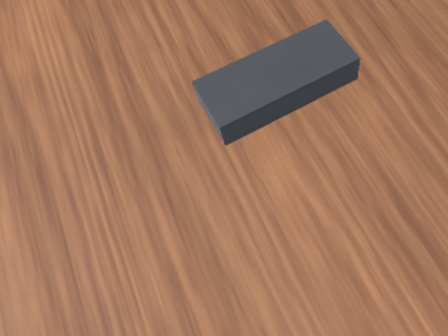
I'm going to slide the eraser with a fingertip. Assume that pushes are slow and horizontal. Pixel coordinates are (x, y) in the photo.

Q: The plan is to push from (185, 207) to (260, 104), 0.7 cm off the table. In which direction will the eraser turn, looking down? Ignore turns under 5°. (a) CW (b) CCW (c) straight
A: a
